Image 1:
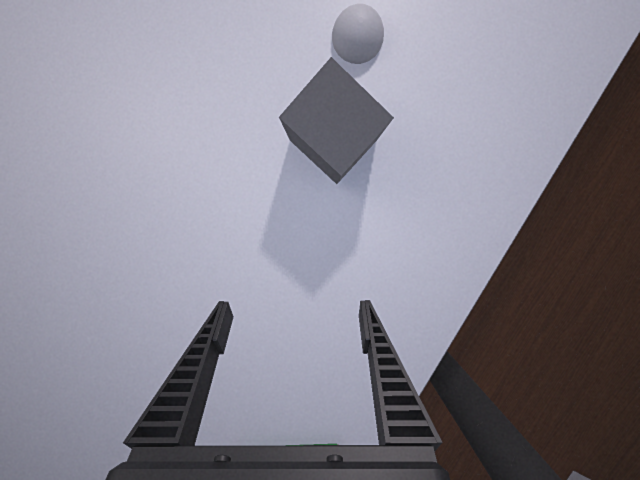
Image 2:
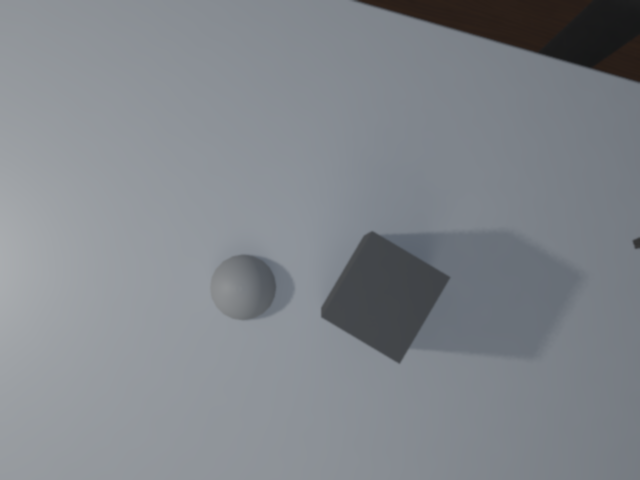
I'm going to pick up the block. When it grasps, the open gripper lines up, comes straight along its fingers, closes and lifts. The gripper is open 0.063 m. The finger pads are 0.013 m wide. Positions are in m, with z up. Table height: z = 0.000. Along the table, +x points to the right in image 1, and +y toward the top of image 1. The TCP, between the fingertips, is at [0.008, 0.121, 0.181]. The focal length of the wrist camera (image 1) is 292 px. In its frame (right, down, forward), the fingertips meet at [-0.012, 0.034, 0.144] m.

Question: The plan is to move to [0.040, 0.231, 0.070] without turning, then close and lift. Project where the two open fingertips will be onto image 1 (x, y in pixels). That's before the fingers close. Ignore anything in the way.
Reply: [306, 137] and [382, 136]

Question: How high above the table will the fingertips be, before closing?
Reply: 0.070 m

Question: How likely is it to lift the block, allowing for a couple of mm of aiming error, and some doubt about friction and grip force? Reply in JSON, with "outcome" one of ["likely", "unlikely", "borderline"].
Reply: {"outcome": "unlikely"}

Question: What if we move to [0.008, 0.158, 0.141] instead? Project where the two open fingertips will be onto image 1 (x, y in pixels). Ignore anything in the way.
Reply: [250, 229] and [351, 228]

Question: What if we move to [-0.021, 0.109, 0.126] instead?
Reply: [213, 300] and [305, 299]

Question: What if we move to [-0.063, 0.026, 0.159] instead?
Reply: [129, 449] and [233, 449]

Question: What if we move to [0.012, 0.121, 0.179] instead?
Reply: [239, 307] and [365, 306]

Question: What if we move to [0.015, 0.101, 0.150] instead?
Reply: [259, 324] and [363, 323]

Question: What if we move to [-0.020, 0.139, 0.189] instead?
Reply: [162, 276] and [298, 275]

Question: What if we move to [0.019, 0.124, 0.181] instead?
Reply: [251, 303] and [379, 302]

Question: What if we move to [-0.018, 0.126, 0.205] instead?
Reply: [150, 316] and [302, 315]
